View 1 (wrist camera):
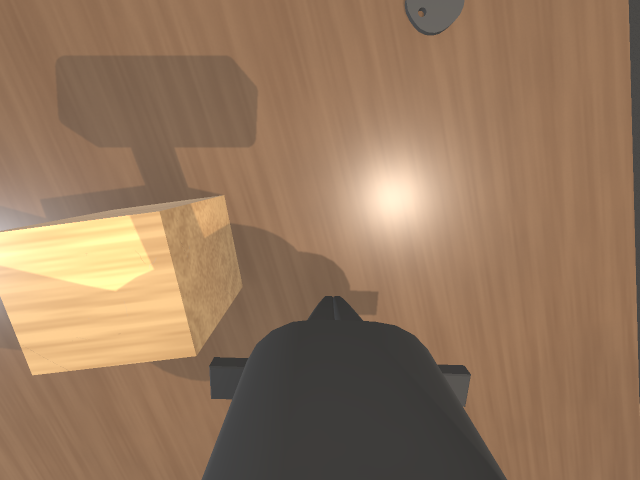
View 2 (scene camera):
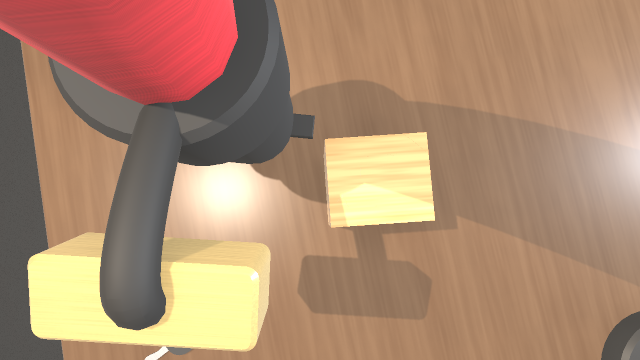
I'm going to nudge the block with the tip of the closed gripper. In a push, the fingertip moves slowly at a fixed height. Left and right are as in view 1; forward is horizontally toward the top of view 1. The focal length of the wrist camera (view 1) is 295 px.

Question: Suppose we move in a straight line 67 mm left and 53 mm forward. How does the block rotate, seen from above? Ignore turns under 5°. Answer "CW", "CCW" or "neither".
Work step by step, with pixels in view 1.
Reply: The push goes from (332, 308) to (204, 214).
In view 1, it goes mostly left.
The center of mass is at (146, 268). Projected to the push's height, it's at (167, 256).
The push's line passes above the center of mass.
Pushing left, above the center of mass, turns it counterclockwise.
Answer: CCW

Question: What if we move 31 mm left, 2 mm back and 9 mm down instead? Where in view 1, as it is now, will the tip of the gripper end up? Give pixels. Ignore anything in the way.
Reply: (279, 304)

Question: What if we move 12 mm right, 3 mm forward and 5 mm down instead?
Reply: (352, 299)

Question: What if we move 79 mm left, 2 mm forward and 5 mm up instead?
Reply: (186, 309)
